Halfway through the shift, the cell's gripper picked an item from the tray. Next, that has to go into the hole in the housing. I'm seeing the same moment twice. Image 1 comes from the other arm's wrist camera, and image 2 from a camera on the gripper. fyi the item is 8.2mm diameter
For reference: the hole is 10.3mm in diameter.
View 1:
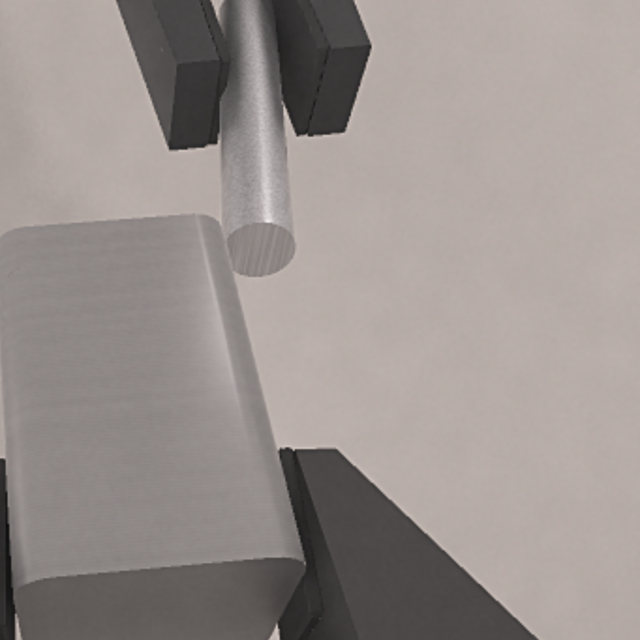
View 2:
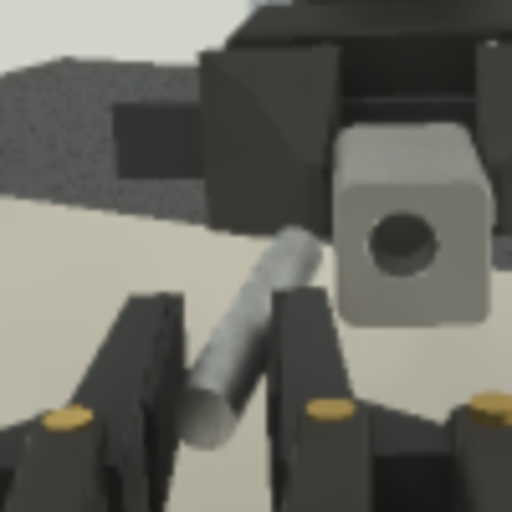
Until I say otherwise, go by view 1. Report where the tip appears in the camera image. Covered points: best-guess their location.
[258, 250]

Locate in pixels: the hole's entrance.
[120, 283]

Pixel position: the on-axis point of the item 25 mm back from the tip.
[251, 120]

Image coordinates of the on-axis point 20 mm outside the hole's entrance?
[101, 162]

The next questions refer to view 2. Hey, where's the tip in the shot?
[295, 253]

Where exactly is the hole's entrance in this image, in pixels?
[402, 246]

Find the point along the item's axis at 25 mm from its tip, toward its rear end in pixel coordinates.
[255, 323]

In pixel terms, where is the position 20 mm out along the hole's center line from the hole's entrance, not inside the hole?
[408, 289]

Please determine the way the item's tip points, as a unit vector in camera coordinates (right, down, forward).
[0.20, -0.37, 0.91]

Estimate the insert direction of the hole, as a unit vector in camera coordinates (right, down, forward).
[0.03, -0.30, 0.95]

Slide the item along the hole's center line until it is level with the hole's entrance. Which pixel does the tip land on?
[296, 247]

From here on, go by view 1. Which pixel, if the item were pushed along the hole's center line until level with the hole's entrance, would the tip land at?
[263, 270]

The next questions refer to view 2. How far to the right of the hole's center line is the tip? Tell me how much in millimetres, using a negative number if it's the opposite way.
-16.2

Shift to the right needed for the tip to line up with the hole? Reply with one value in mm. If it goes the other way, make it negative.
16.2

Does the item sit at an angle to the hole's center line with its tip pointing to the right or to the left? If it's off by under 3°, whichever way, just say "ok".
Right

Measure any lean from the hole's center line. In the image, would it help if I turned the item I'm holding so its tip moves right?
No

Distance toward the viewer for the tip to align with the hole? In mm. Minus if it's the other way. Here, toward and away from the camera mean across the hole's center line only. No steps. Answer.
0.3

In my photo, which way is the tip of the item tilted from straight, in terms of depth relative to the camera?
Toward the camera

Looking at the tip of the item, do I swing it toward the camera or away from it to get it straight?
Away
